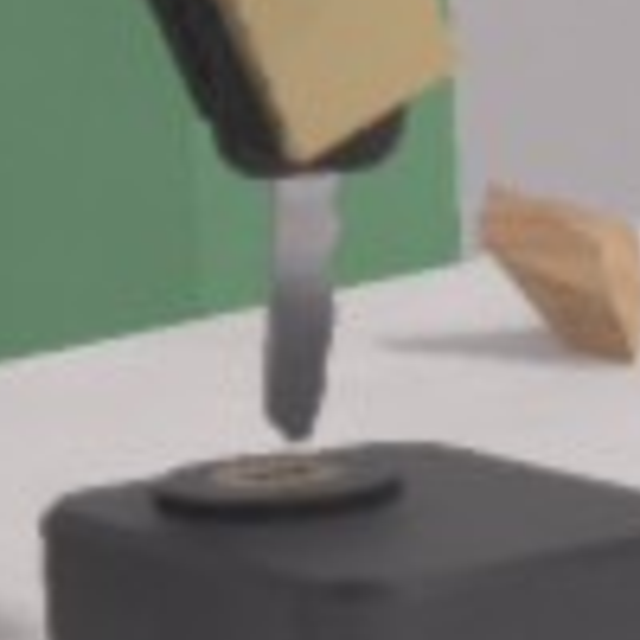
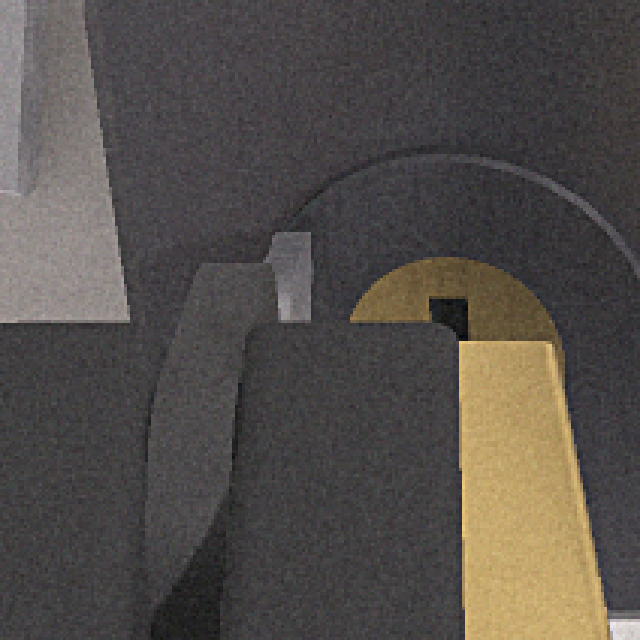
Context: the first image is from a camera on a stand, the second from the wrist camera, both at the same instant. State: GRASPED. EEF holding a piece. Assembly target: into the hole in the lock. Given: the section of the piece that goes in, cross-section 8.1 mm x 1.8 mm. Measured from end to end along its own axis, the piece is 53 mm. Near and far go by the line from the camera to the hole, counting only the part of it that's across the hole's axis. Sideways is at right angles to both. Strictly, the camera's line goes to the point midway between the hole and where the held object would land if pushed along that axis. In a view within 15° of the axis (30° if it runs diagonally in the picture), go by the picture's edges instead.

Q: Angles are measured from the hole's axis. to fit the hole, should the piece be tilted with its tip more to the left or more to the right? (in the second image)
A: right
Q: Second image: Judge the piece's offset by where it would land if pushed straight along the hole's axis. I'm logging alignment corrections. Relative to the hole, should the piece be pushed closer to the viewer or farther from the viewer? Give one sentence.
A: It should be pushed farther from the viewer.
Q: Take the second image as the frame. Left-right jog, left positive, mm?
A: -11.8 mm
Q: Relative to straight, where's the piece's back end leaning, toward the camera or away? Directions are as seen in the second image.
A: It's leaning toward the camera.
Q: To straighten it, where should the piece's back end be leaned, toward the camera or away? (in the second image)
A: It should be leaned away from the camera.
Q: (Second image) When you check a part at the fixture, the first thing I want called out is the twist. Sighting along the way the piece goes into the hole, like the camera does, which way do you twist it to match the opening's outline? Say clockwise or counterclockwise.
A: counterclockwise
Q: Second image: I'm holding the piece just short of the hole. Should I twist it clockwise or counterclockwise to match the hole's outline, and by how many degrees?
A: Counterclockwise, 4 degrees.
